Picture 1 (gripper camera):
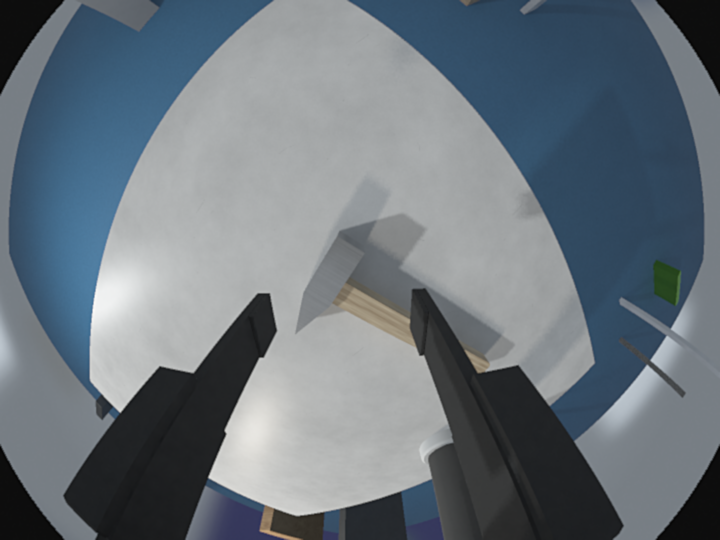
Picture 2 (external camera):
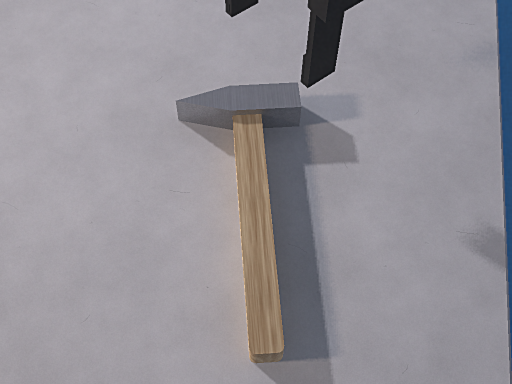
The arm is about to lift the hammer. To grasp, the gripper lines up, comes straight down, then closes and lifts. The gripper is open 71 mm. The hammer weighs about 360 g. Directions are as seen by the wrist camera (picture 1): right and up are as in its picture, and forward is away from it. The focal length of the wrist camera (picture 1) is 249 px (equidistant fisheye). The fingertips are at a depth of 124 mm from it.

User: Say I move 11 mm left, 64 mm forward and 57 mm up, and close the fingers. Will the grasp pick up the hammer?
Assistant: No

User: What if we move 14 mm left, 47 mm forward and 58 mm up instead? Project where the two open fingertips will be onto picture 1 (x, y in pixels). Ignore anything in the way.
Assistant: (278, 220) and (376, 215)

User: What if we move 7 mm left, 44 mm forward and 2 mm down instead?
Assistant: (286, 304) and (387, 301)

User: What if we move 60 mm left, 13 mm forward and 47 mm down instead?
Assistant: (206, 372) and (303, 381)

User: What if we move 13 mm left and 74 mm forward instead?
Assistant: (289, 297) and (375, 294)
